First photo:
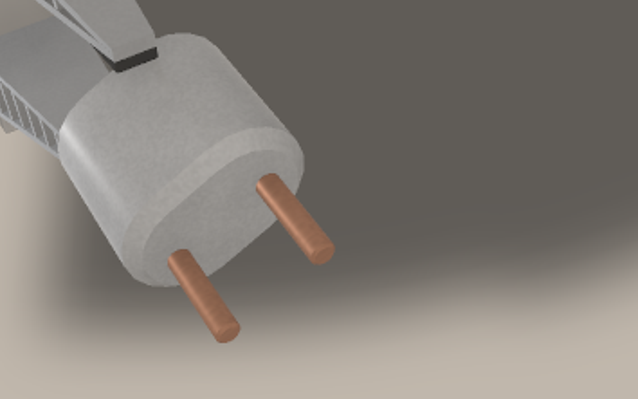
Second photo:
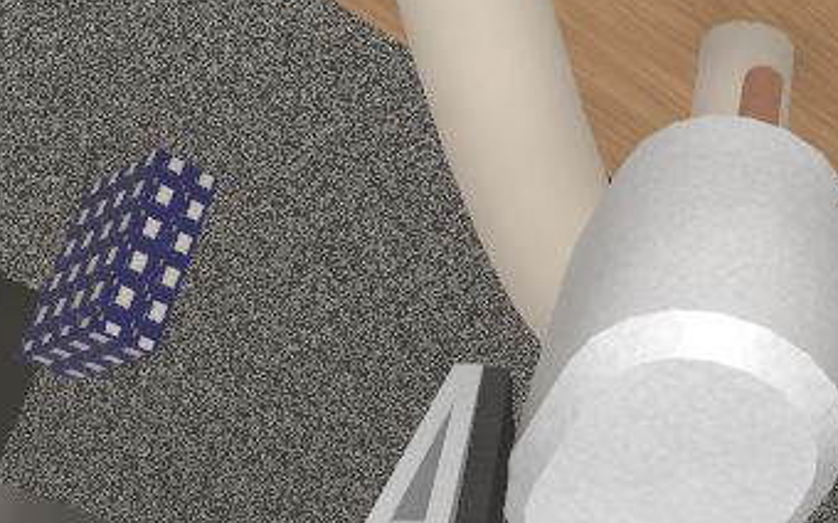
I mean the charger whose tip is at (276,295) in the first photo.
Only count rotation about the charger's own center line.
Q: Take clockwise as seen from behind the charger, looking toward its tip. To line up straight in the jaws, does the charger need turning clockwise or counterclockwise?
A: counterclockwise
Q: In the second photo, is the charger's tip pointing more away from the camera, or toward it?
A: away
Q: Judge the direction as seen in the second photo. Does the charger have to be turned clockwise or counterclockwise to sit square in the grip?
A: counterclockwise
